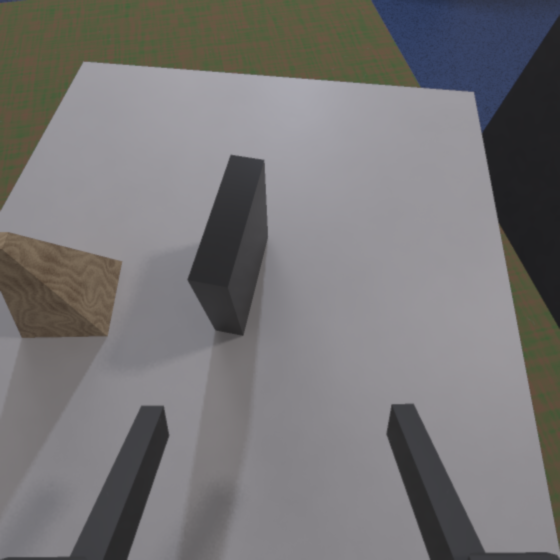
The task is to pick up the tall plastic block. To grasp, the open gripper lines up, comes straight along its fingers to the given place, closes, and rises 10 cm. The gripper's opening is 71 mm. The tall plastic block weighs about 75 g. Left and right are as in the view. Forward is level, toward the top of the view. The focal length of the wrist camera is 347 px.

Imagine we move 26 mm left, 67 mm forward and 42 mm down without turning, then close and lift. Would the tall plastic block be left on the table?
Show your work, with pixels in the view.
Open fingertips: [158, 282] and [296, 282]
Their height above the table: 35 mm
Way in: clear.
The fingers overlap it by 29 mm from their tips.
Width at the pads: 20 mm
Once gripped, the pads press on it head-on.
Weight: about 75 g
Center of mass: [237, 253]
The pads can hold that.
Answer: No.

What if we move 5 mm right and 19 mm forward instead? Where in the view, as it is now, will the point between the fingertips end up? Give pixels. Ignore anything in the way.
[292, 359]

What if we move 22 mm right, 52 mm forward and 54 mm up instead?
[368, 177]
